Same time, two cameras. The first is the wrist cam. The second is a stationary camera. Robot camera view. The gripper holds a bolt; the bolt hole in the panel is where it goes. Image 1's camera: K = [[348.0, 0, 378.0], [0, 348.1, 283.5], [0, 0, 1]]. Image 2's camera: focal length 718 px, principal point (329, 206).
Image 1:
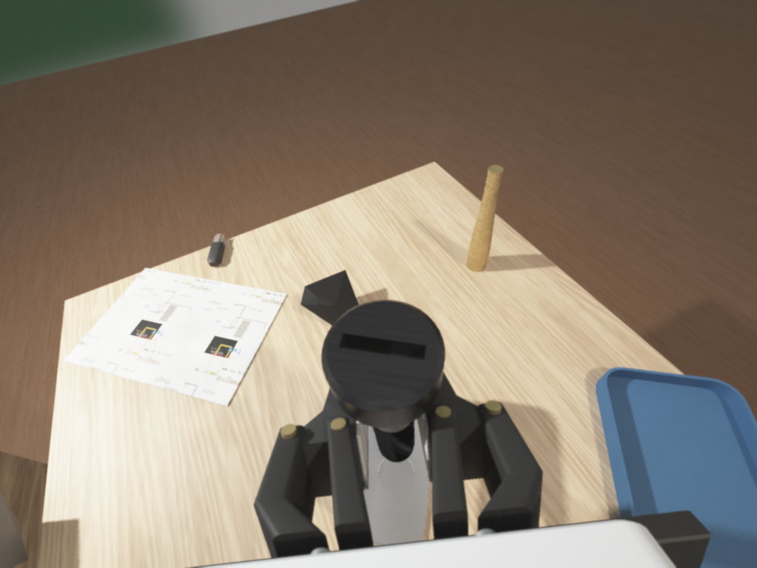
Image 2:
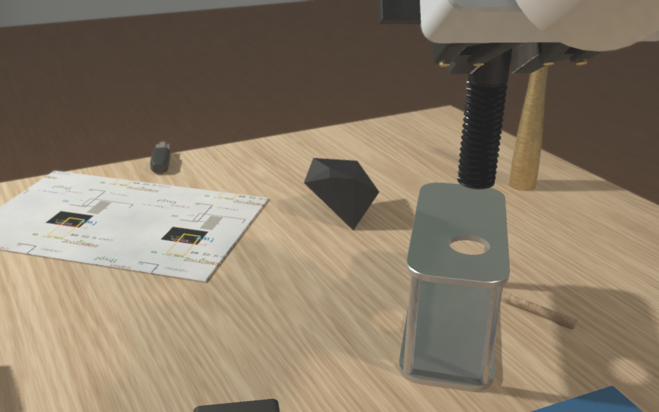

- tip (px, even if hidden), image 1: (396, 443)
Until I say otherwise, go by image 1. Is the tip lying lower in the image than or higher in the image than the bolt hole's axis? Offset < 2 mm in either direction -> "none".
higher
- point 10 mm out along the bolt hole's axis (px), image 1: (395, 469)
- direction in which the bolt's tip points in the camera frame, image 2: [-0.01, 0.90, 0.44]
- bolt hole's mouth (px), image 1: (396, 472)
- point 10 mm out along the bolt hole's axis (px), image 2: (471, 227)
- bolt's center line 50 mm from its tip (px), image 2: (486, 88)
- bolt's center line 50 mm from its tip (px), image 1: (391, 411)
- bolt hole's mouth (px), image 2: (469, 244)
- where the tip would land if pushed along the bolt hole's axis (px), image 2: (469, 236)
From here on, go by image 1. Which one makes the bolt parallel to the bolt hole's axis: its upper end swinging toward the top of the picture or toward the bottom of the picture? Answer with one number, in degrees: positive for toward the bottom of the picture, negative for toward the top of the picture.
0.2
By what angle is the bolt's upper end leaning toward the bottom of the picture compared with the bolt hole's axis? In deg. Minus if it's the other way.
-0.2
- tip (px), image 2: (475, 182)
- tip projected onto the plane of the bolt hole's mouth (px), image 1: (398, 457)
